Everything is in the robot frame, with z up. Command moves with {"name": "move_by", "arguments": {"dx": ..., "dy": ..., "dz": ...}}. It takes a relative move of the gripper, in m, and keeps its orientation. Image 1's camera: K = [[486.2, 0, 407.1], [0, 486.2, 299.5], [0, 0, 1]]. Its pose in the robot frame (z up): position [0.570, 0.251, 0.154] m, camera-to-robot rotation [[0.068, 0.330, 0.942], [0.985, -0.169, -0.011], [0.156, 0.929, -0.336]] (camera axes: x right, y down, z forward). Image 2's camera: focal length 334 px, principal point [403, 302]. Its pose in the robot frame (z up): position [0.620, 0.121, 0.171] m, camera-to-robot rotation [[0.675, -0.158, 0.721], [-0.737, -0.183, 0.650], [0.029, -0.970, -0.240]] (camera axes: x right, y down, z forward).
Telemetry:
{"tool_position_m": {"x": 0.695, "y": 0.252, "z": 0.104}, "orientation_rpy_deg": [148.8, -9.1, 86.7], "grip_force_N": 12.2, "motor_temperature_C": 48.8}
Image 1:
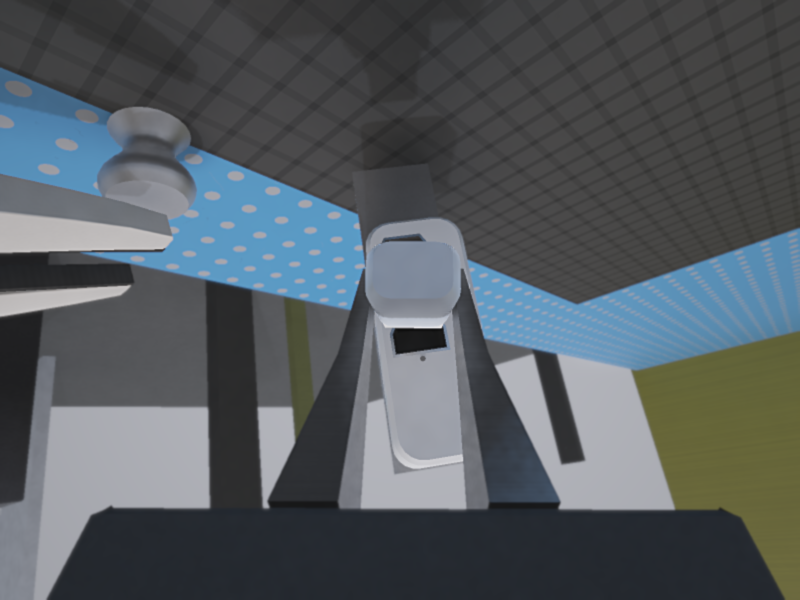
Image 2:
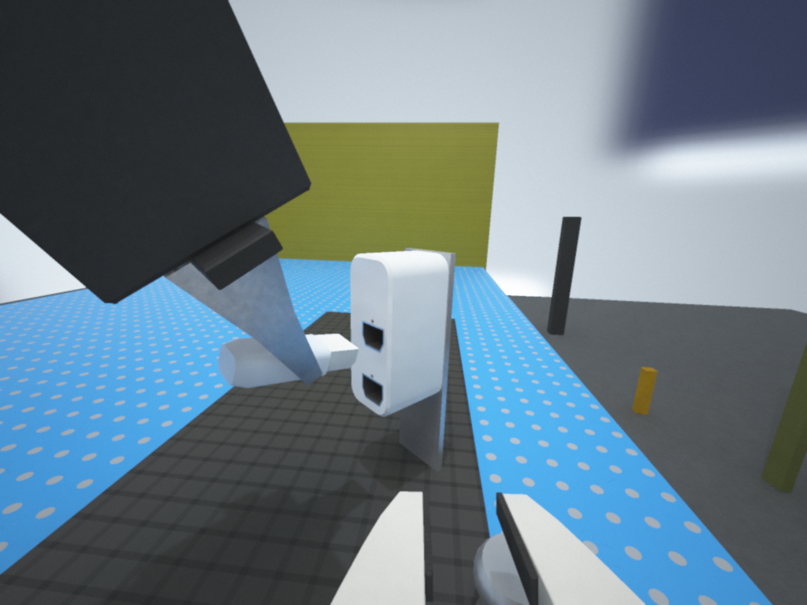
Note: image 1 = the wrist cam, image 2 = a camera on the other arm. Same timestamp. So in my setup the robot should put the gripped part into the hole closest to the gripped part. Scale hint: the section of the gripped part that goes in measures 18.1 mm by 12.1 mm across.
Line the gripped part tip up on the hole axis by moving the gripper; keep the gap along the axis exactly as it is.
{"name": "move_by", "arguments": {"dx": 0.000, "dy": 0.002, "dz": 0.003}}
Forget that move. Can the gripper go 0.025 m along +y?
{"name": "move_by", "arguments": {"dx": 0.000, "dy": 0.025, "dz": 0.000}}
